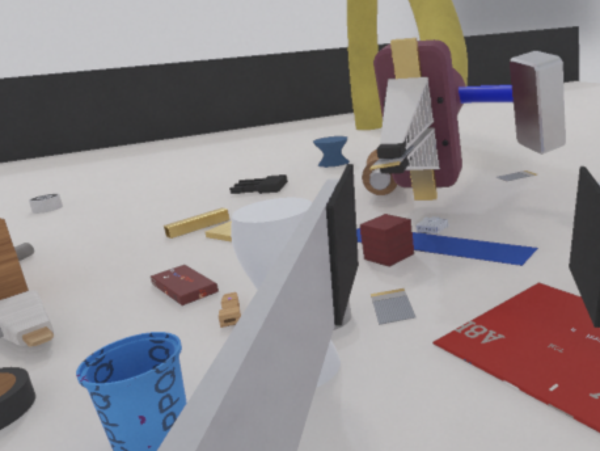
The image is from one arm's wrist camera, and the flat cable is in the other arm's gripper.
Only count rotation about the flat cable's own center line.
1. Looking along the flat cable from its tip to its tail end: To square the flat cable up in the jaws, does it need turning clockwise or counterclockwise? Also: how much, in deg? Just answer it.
9° clockwise
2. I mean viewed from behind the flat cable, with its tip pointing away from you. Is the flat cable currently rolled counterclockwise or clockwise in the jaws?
Clockwise
